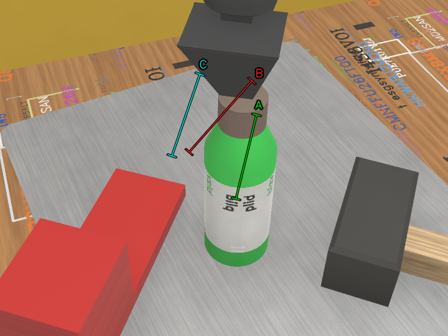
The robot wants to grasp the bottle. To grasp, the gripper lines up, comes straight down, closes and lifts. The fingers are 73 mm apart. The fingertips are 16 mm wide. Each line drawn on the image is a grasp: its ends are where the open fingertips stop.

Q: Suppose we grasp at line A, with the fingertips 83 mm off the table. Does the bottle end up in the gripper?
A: Yes.
